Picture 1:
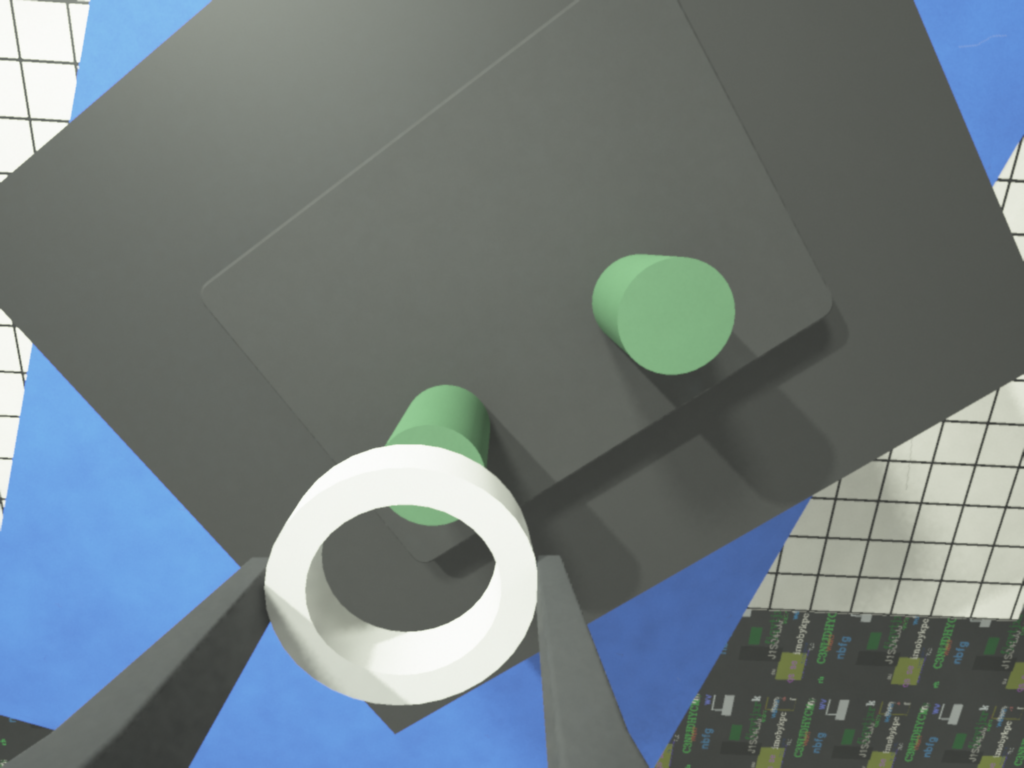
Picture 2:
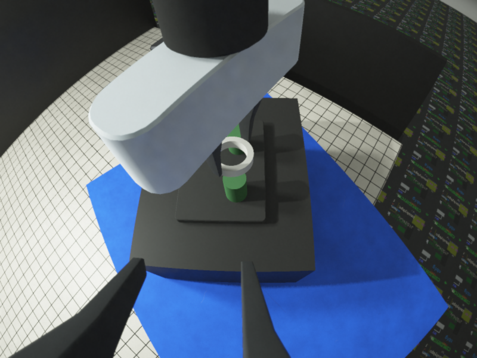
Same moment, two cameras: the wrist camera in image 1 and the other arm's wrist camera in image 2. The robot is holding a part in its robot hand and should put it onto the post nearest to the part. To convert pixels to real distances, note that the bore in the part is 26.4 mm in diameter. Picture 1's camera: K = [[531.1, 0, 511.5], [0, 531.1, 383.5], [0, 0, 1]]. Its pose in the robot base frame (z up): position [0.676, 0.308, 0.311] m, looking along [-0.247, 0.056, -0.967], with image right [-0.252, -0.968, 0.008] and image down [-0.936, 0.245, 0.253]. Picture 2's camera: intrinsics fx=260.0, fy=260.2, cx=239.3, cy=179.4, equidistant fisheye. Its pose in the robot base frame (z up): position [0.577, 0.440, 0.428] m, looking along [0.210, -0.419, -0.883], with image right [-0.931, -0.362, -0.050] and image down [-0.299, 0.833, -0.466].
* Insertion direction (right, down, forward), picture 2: [0.05, 0.47, 0.88]
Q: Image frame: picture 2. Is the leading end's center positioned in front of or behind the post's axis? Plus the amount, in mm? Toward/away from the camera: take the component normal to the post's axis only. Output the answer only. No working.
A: 1.7 mm behind
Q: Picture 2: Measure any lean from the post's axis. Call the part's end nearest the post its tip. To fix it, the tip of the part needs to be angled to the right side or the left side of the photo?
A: It needs to be angled to the right side.
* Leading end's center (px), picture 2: (231, 159)
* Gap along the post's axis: 31.7 mm
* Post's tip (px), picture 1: (430, 476)
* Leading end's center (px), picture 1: (410, 557)
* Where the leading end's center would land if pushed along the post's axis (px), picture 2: (234, 176)
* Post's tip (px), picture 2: (234, 178)
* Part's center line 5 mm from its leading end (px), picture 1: (407, 576)
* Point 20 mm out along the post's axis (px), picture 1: (414, 524)
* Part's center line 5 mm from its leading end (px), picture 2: (231, 155)
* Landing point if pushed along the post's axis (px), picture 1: (437, 471)
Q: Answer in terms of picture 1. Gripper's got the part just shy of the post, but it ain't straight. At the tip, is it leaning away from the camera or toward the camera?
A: Away
